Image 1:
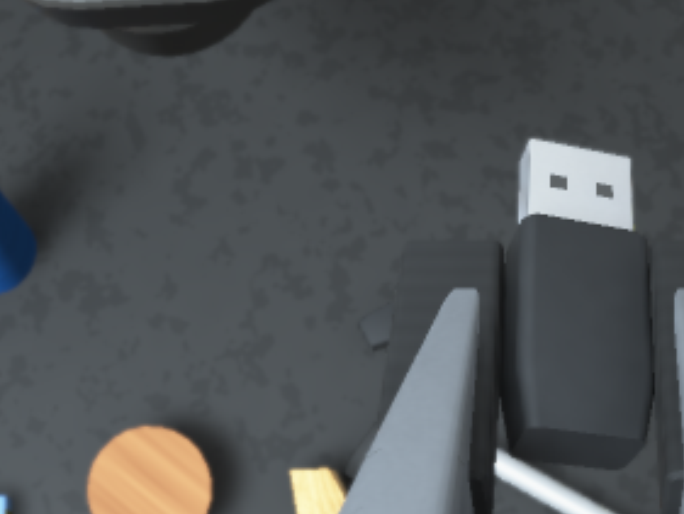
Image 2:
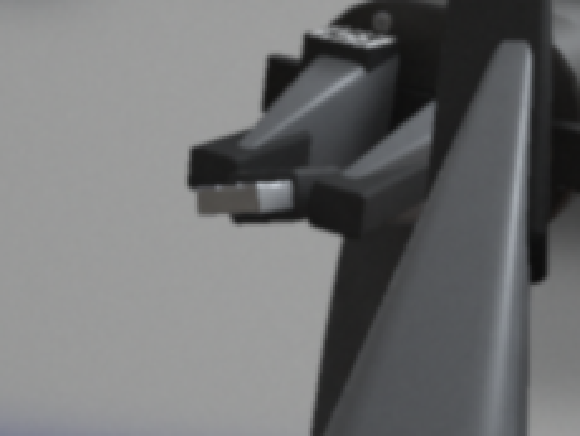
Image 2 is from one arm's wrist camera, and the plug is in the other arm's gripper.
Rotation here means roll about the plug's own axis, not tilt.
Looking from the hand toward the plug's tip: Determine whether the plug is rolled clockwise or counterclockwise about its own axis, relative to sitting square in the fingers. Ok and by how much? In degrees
Clockwise, 17°

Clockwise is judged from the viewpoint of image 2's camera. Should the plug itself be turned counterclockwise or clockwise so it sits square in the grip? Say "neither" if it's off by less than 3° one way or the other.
Clockwise

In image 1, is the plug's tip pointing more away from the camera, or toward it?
Away

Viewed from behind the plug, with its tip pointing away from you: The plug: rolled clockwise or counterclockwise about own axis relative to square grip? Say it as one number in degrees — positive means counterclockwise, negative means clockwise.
-17
